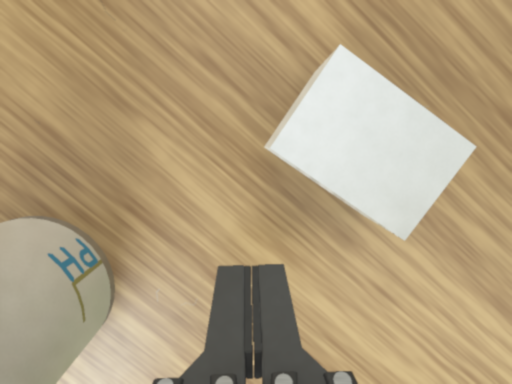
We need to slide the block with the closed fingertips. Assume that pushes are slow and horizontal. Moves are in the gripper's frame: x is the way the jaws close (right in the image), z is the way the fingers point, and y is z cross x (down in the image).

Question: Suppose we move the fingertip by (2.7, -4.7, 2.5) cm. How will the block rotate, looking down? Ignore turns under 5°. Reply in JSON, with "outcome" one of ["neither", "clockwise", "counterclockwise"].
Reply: {"outcome": "clockwise"}

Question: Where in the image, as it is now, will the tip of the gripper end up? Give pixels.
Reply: (321, 137)

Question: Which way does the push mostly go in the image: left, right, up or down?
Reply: up

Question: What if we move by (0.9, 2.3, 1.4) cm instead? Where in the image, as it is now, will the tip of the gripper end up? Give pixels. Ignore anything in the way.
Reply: (271, 285)

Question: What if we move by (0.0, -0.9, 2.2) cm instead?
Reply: (249, 223)

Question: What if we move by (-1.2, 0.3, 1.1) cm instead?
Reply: (222, 264)

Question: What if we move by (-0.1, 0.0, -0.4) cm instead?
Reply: (250, 288)
